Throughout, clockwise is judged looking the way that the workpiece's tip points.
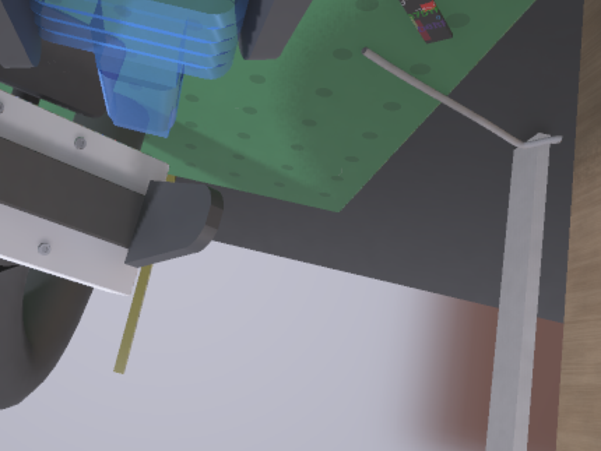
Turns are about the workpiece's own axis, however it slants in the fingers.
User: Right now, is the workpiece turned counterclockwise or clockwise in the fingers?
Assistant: clockwise
